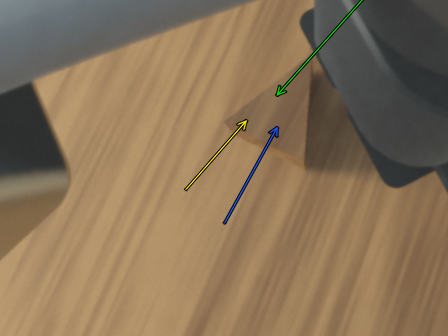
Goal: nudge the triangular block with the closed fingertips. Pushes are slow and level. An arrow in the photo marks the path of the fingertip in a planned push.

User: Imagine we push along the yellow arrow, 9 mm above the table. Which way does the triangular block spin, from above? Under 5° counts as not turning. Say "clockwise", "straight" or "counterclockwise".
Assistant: clockwise
